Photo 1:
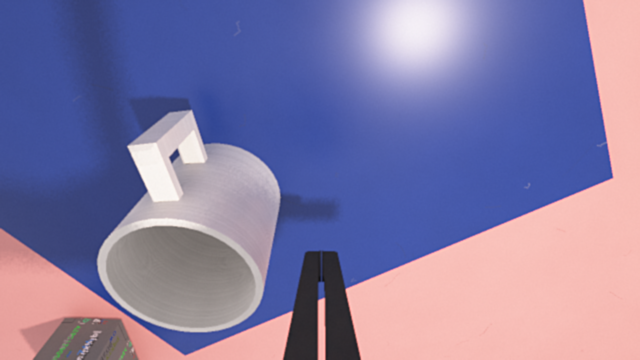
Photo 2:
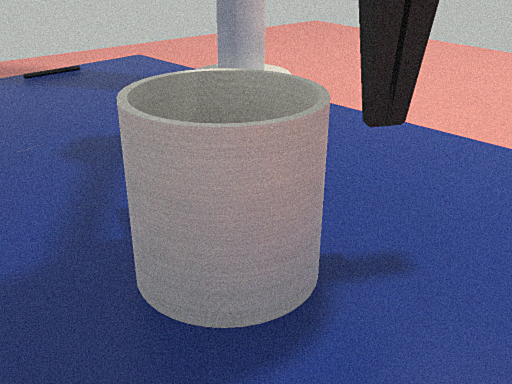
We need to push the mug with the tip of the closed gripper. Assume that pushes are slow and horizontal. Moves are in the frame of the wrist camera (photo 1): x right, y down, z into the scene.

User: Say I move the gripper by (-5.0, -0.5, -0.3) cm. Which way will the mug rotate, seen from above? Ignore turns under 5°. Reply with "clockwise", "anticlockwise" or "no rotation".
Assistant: no rotation
